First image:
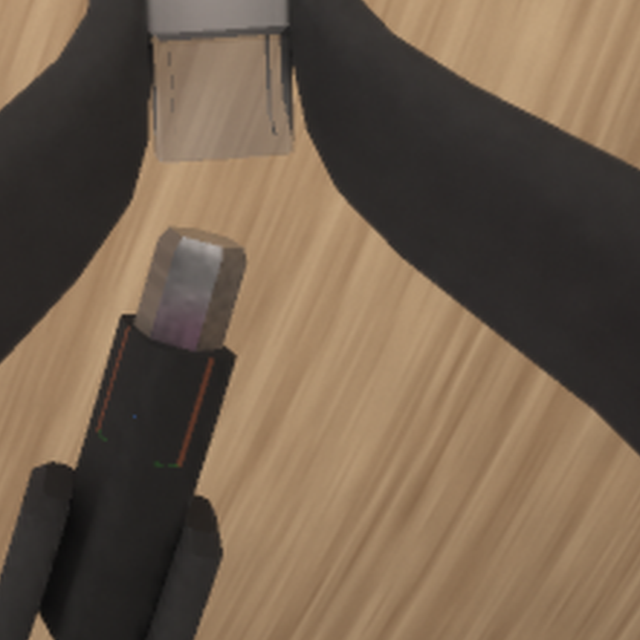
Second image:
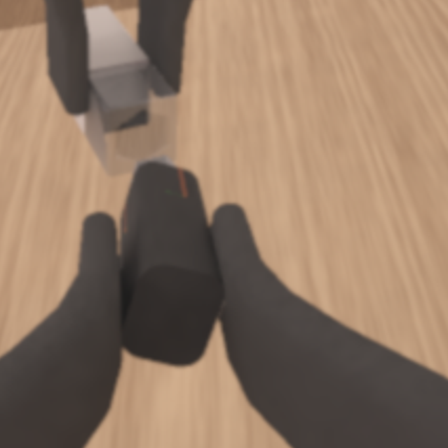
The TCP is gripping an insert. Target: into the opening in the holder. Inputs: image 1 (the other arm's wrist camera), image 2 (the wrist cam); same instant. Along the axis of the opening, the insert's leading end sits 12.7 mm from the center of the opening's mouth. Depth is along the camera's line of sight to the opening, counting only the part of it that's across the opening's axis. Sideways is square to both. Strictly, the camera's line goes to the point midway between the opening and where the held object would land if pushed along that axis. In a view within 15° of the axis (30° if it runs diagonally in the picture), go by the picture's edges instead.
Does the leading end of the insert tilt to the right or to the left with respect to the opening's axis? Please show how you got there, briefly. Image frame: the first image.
Leading end at (206, 237)
30 mm back along its center line: (133, 482)
If it were straight, that would be at (216, 449)
The difference has a component of 80.8 px to the left
At about 8.79 px/mm, that's 80.8 / 8.79 = 9.2 mm
Its back end leans asin(9.2 / 30) = 18° that way, so its leading end points to the right
Answer: right
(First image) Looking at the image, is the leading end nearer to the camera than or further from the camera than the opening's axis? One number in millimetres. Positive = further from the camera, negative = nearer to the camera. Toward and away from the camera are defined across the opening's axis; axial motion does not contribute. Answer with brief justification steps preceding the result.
The first image: leading end at (206, 237), opening at (222, 129)
The second image: leading end at (156, 178), opening at (142, 137)
Let g be the gap along the axis, d the offset away from the first image's camera, and s the offset to the right in the first image
s ≈ -2.3 mm
In the first image it looks 11.7 mm out along the axis: 0.91 g - 0.41 d = 11.7
In the second image it looks 7.2 mm out along the axis: 0.64 g + 0.69 d + 0.34 s = 7.2
Solving: g = 12.7 mm, d = -0.3 mm
Answer: -0.3
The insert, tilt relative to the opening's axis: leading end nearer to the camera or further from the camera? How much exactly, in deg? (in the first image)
further, 19 degrees
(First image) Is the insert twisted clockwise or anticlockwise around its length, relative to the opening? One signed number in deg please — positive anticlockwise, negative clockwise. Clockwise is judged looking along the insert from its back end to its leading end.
-19
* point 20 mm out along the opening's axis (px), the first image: (229, 290)
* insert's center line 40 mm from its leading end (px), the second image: (168, 282)
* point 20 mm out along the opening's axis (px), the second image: (185, 202)
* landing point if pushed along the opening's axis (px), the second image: (131, 138)
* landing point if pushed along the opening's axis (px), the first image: (200, 132)
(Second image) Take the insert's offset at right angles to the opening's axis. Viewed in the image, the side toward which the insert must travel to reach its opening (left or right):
Right
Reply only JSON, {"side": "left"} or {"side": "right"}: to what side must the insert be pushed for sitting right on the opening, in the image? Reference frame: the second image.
{"side": "right"}
